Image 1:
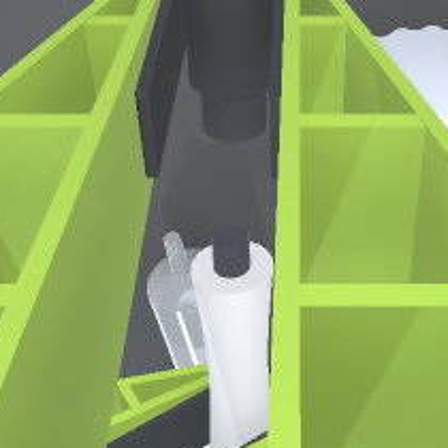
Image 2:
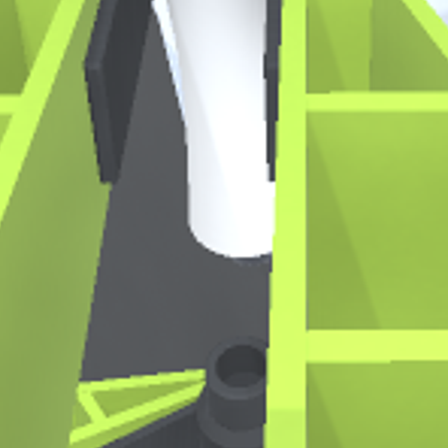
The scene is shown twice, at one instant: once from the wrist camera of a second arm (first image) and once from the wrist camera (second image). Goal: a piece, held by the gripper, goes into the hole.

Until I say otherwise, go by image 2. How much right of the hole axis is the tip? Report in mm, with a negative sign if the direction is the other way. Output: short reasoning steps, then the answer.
Tip at (252, 246), hole at (241, 364)
Gap along the axis ≈ 20.1 mm
Pushed straight in, it lands at (260, 365)
Its miss has a component of 19.5 px right
Scale that way ≈ 8.48 px/mm
Offset = 19.5 / 8.48 = 2.3 mm
=> 2.3
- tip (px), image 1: (230, 236)
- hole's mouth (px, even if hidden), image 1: (234, 126)
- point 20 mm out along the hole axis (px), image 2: (231, 246)
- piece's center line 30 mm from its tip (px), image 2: (224, 24)
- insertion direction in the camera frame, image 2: [0.02, 0.84, 0.54]
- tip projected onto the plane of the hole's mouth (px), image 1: (225, 119)
